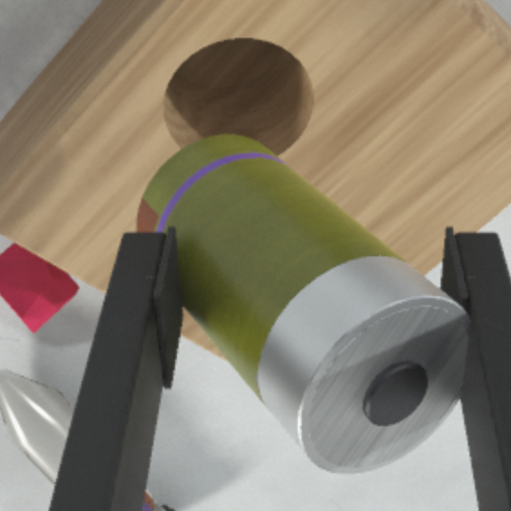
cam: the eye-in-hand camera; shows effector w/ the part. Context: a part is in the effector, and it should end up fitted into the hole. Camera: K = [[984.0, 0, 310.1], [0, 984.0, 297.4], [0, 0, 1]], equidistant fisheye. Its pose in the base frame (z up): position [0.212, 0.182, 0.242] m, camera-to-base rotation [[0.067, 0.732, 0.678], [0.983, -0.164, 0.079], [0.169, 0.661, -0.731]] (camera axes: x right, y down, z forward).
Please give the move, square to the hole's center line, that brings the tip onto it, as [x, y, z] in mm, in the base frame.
[-3.0, 7.4, 0.0]

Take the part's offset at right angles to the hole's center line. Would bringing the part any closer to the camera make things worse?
No

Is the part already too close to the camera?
No

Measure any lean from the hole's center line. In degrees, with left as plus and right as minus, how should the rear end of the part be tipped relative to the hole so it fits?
+21°

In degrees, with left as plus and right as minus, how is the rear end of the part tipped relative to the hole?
-21°

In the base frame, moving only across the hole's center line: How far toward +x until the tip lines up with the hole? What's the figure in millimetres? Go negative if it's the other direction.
-3.0

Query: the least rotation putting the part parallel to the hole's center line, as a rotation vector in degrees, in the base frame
[21, 5, 0]

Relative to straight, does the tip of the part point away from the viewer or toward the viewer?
away

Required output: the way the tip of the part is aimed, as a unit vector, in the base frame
[0.08, -0.36, -0.93]
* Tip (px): [212, 210]
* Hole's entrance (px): [239, 105]
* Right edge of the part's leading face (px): [283, 181]
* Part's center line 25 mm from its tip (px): [290, 288]
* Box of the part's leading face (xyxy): [135, 133, 284, 283]
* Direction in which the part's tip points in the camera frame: [-0.51, -0.50, 0.71]
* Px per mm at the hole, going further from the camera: 4.9
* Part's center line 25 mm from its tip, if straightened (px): [229, 319]
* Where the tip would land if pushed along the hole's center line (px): [199, 126]
